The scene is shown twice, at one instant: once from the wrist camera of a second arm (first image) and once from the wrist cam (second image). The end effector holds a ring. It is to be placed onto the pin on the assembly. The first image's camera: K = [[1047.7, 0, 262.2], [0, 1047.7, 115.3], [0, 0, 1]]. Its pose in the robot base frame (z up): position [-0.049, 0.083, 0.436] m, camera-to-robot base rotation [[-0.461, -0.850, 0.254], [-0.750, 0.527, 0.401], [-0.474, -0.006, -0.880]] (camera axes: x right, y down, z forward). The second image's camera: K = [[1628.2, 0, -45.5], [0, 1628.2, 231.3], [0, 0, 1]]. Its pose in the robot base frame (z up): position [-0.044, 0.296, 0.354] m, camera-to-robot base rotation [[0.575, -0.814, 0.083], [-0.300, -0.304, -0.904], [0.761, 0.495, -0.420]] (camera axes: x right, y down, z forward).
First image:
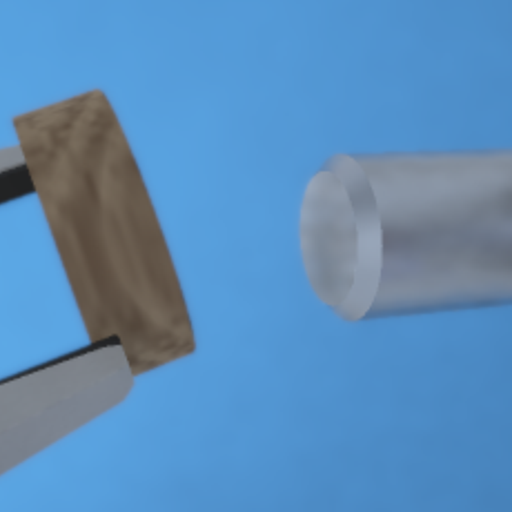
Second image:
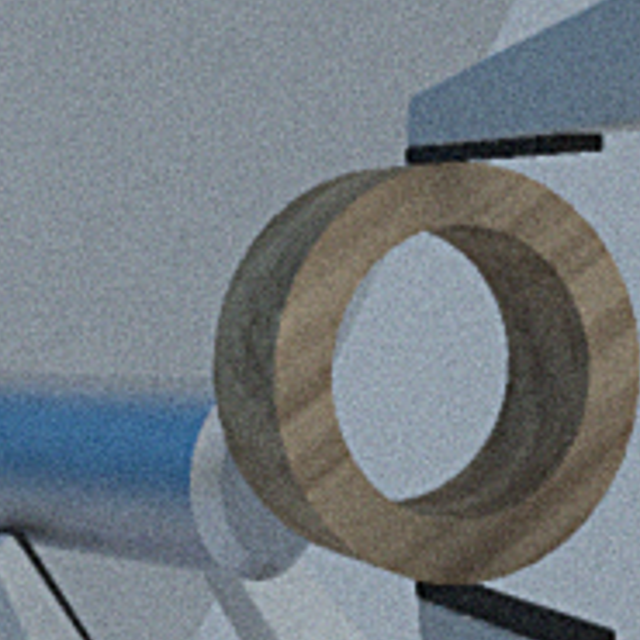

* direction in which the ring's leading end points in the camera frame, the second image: [-0.29, 0.00, 0.96]
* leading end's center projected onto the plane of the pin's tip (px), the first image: (283, 212)
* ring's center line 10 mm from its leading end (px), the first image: (67, 248)
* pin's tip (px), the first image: (326, 237)
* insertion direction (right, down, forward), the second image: [-0.60, 0.05, 0.80]
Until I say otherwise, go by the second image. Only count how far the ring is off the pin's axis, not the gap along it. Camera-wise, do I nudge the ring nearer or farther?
farther
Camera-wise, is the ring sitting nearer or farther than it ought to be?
nearer
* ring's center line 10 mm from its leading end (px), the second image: (456, 372)
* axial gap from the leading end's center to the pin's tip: 18.3 mm
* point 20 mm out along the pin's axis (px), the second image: (448, 498)
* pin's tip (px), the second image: (276, 481)
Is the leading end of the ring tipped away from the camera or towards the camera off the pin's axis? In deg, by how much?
19.9° away
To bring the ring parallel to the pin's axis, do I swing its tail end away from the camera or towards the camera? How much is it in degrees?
19.9° away
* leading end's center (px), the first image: (146, 219)
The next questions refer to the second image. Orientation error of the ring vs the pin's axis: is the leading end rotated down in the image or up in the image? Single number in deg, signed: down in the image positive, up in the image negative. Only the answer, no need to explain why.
-4.5
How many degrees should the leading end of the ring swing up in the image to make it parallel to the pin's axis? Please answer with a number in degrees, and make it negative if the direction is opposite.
-4.5
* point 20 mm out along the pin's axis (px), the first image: (163, 248)
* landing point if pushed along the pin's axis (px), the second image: (234, 360)
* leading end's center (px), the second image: (389, 363)
